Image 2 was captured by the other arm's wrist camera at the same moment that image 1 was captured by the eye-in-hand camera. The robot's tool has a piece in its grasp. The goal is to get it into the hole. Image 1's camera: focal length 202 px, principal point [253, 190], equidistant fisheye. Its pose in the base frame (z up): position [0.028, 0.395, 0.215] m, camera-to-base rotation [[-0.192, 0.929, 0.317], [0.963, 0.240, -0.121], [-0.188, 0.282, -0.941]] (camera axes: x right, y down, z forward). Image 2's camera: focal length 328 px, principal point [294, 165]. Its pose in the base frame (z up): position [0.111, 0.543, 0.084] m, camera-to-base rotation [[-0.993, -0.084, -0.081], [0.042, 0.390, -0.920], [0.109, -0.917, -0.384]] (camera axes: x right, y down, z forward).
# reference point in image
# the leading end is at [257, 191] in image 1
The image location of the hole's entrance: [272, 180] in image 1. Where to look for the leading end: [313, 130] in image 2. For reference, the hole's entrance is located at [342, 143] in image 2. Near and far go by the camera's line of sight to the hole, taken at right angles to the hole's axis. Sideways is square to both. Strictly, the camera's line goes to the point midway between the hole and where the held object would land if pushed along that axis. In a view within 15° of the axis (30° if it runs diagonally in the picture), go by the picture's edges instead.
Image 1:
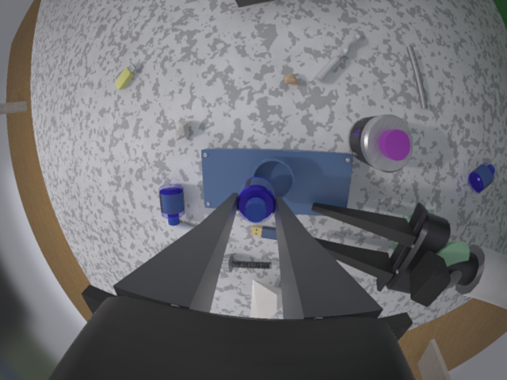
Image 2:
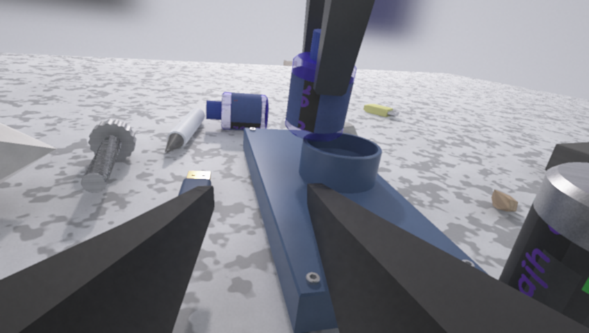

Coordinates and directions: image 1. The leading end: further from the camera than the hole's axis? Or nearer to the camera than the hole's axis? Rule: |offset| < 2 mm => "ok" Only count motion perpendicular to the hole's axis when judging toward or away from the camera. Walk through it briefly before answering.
Image 1: leading end at [257, 191], hole at [272, 180]
Image 2: leading end at [313, 130], hole at [342, 143]
Let g be the gap along the axis, d the offset away from image 1's camera, and s the offset to the right in image 1
s ≈ -8.1 mm
In image 1 it looks 15.6 mm out along the axis: 0.26 g + 0.96 d + 0.08 s = 15.6
In image 2 it looks 4.5 mm out along the axis: 0.95 g - 0.3 s = 4.5
Solving: g = 2.2 mm, d = 16.3 mm
So: Further

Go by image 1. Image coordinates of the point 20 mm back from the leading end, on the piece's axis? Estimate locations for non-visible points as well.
[256, 199]

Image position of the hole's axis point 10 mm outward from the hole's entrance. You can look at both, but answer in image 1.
[271, 183]

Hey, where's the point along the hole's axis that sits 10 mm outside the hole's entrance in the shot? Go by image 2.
[345, 124]

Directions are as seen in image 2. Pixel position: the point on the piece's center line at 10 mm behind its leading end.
[316, 112]

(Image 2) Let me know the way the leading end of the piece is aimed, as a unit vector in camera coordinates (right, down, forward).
[-0.13, 0.85, 0.51]

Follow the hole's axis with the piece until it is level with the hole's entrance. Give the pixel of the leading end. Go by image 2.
[312, 133]

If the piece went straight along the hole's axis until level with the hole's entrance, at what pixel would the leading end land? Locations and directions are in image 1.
[257, 191]

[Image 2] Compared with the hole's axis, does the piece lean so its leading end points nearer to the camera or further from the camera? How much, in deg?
8° further

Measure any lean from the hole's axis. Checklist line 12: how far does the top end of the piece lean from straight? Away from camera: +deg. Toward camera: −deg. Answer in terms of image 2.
-8°

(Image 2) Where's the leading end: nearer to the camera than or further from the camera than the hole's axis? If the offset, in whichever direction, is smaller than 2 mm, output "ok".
Further

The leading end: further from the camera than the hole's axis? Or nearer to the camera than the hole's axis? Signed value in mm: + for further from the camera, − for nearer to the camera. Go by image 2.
+9.1
